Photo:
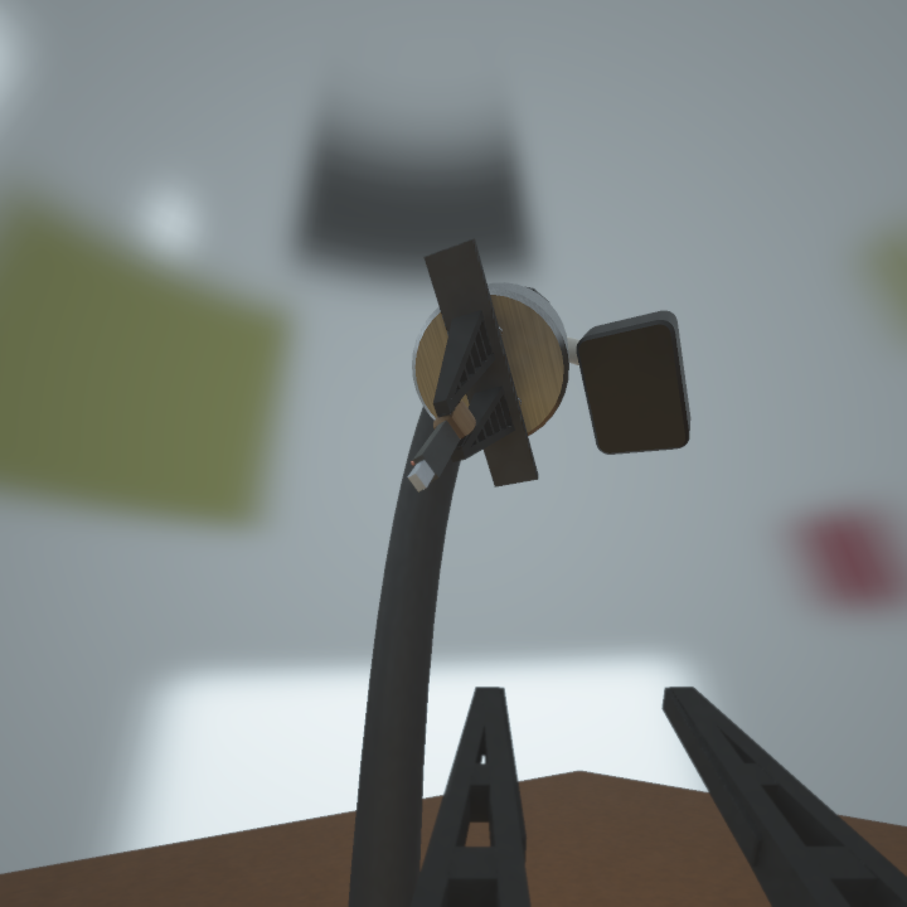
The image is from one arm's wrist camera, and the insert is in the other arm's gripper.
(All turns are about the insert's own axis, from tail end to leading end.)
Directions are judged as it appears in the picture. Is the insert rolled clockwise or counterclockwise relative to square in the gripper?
Counterclockwise
